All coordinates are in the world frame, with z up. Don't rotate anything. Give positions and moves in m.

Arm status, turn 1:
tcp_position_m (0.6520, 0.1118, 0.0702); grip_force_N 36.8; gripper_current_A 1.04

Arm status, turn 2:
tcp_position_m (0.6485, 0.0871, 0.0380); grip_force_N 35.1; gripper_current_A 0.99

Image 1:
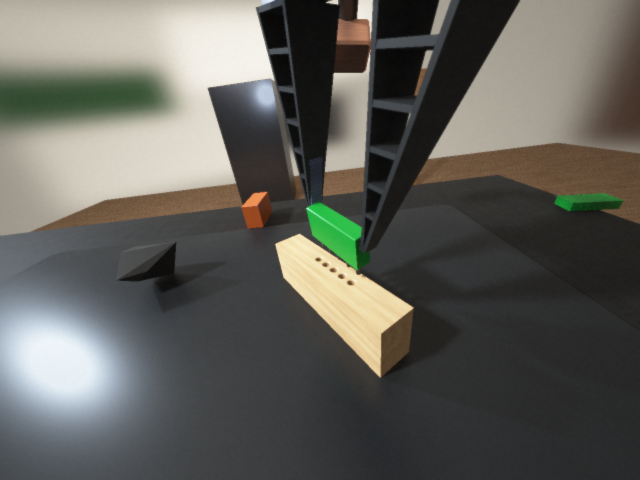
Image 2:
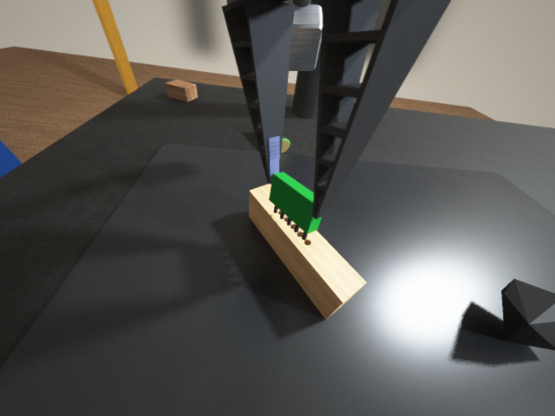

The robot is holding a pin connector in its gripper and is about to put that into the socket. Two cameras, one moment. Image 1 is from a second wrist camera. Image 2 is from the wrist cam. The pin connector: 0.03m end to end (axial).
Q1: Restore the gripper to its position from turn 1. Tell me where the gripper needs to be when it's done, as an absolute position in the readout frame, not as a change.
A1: (0.6520, 0.1118, 0.0702)

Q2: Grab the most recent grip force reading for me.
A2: 35.1 N

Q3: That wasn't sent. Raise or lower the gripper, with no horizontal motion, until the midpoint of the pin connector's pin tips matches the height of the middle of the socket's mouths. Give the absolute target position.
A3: (0.6485, 0.0871, 0.0323)
